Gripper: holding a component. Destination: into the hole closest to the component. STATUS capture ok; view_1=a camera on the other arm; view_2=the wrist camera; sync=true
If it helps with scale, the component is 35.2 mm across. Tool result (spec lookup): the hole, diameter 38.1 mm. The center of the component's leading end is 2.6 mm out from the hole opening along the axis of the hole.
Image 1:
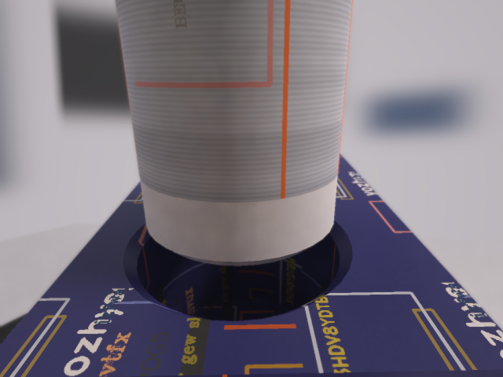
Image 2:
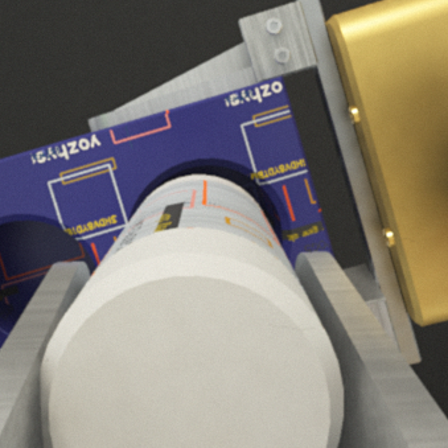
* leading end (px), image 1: (241, 220)
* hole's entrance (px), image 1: (238, 238)
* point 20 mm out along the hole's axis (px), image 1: (235, 135)
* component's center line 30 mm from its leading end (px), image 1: (237, 55)
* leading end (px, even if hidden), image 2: (199, 244)
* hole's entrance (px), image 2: (209, 241)
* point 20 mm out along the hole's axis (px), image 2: (212, 263)
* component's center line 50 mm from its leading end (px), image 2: (194, 324)
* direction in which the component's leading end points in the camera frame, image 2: [0.00, -0.04, 1.00]
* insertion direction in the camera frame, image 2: [-0.04, -0.04, 1.00]
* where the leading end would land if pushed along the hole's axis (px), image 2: (199, 242)
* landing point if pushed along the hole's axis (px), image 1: (241, 231)
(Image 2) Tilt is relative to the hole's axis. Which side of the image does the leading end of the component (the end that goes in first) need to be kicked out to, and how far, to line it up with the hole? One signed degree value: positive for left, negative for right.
2°
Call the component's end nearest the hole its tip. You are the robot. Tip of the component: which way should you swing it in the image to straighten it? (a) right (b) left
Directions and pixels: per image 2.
b
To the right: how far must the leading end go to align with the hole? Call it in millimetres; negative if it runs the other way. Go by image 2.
2
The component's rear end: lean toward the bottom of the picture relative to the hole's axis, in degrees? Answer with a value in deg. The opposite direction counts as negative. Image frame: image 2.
0
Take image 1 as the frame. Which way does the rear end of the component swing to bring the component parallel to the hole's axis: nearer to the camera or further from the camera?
nearer
